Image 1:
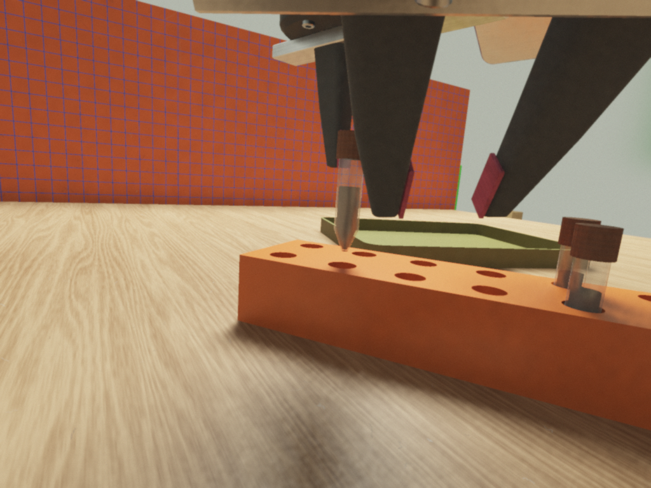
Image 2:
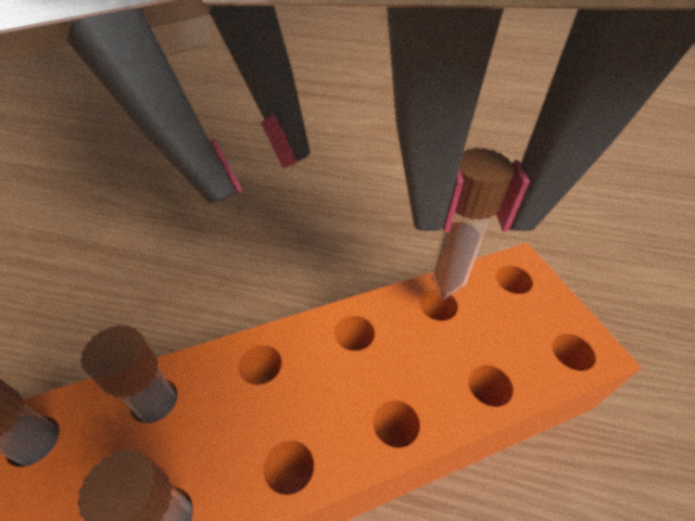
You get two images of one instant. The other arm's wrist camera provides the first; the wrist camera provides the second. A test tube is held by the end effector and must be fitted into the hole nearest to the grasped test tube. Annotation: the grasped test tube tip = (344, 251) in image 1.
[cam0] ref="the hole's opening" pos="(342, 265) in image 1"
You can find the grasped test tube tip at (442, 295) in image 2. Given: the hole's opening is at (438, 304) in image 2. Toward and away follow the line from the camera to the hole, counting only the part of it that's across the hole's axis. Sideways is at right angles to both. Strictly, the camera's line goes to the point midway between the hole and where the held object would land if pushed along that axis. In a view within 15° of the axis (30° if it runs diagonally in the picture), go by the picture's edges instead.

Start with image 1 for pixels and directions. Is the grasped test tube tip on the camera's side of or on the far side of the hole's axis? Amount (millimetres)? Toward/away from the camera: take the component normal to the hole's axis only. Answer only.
0.6 mm to the far side
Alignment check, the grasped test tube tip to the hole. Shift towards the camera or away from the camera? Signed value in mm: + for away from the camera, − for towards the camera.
-0.6
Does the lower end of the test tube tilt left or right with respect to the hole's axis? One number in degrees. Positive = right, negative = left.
0
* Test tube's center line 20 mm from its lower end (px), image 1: (348, 204)
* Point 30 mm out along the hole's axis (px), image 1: (347, 194)
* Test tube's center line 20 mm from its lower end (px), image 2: (456, 252)
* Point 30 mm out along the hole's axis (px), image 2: (459, 240)
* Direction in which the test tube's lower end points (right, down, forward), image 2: [-0.02, 0.65, 0.76]
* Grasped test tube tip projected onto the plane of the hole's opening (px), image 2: (439, 306)
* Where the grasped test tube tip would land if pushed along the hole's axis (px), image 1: (343, 264)
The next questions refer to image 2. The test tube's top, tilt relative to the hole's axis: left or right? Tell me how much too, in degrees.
0°
